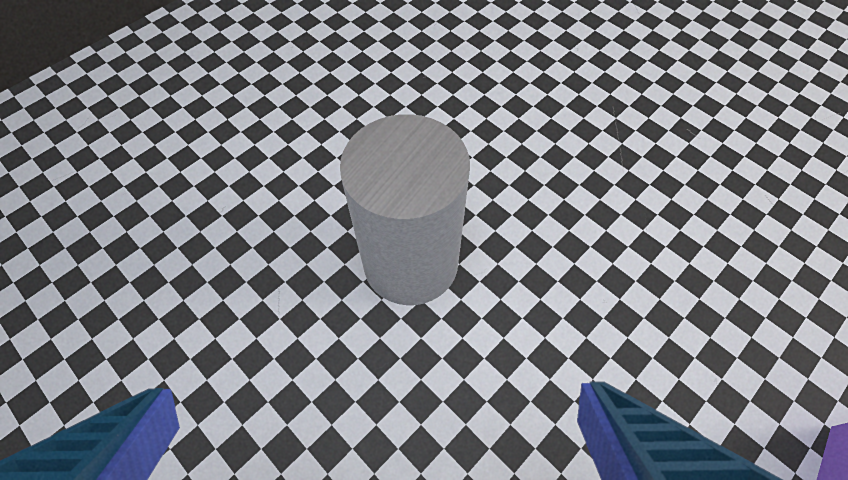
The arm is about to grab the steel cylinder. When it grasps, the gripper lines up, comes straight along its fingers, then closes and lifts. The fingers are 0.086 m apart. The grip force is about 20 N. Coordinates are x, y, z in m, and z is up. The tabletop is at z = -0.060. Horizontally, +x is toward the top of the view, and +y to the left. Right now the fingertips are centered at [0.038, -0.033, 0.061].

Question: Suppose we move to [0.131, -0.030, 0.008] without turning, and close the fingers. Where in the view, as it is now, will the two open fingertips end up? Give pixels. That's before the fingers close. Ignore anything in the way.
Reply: [282, 190] and [500, 187]

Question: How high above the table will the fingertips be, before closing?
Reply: 0.068 m

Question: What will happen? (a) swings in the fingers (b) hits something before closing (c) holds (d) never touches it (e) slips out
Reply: c
